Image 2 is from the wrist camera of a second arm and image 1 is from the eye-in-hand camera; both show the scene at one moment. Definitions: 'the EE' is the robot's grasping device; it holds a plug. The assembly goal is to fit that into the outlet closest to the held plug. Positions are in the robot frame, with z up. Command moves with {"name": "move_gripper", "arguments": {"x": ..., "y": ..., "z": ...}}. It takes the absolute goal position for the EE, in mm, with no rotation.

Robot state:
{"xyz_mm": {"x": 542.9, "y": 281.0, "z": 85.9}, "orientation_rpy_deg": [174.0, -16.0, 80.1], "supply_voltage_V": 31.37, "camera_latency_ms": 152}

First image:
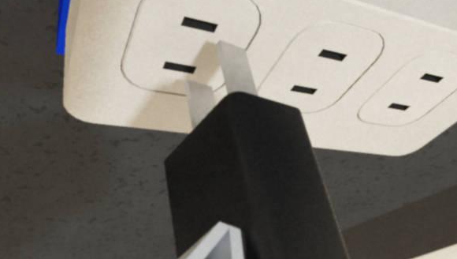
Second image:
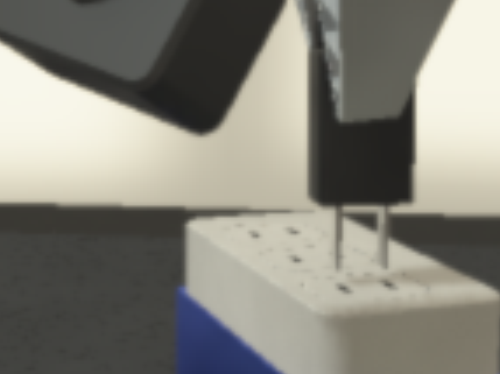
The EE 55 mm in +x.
{"name": "move_gripper", "arguments": {"x": 597.9, "y": 281.0, "z": 85.9}}

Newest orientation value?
[174.0, -16.0, 80.1]
